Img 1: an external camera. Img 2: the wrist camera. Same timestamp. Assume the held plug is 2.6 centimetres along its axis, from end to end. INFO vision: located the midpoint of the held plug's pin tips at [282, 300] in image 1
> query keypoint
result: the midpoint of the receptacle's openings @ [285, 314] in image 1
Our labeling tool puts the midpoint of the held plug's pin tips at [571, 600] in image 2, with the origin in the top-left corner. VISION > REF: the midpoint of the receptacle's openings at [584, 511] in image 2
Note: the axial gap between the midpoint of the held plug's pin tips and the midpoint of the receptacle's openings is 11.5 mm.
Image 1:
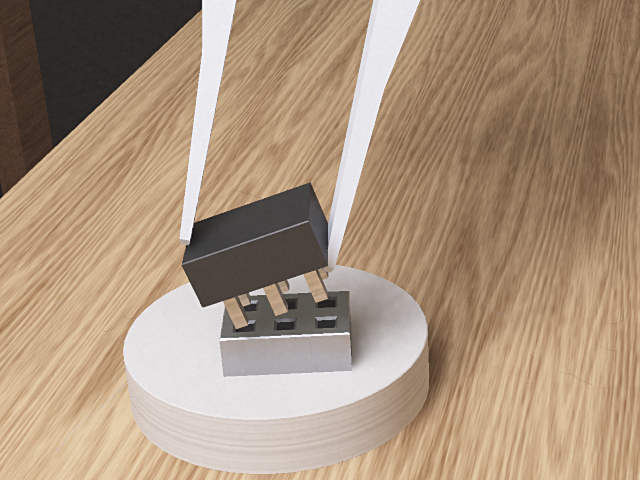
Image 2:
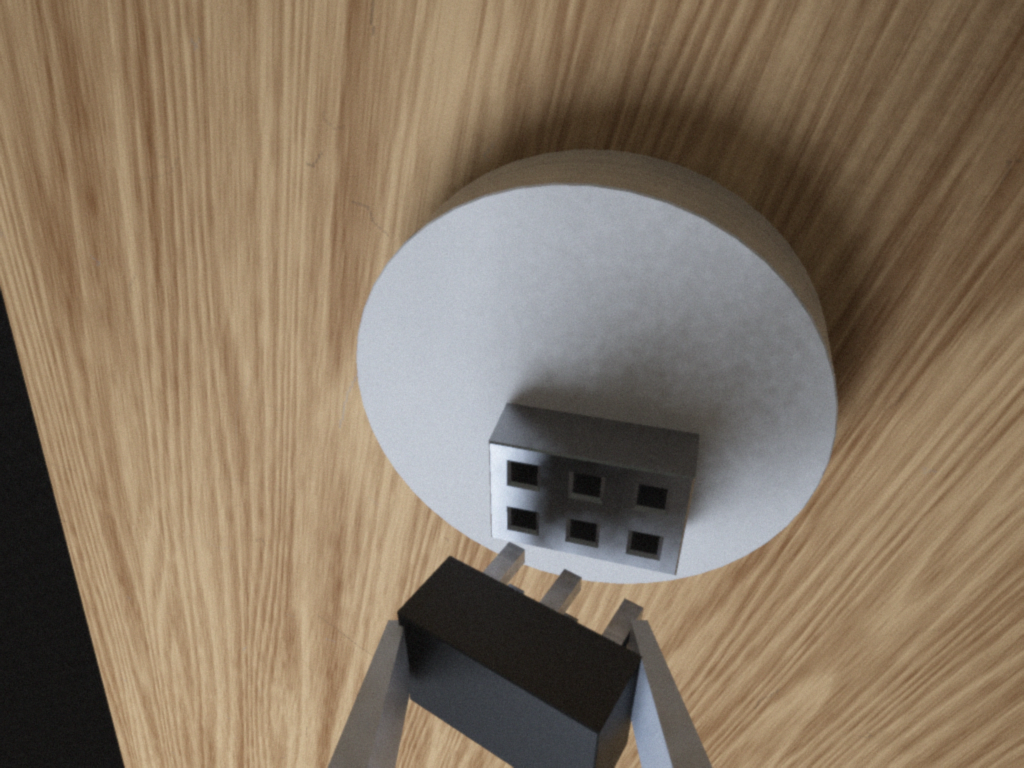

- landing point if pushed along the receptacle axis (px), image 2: [582, 555]
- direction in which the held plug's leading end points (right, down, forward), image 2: [0.54, -0.48, 0.69]

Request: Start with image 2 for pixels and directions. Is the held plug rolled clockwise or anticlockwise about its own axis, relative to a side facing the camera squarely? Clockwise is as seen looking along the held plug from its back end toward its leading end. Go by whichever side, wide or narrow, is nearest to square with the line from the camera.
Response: anticlockwise
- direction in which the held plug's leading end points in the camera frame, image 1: [0.36, 0.83, 0.42]
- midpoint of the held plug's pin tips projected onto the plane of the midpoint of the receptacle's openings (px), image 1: [285, 335]
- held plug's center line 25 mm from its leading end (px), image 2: [496, 707]
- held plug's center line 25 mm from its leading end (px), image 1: [249, 226]

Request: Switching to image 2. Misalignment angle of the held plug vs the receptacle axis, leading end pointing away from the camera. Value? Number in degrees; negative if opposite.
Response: -2

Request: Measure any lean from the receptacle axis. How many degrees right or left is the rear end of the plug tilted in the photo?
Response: 17° left.
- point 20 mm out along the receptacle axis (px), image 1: [280, 254]

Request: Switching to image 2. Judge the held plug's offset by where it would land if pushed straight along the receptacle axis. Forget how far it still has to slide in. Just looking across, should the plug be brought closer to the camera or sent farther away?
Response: closer

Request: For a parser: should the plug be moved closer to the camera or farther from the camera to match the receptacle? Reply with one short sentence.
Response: It should be moved closer to the camera.
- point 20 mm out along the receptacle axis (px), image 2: [562, 593]
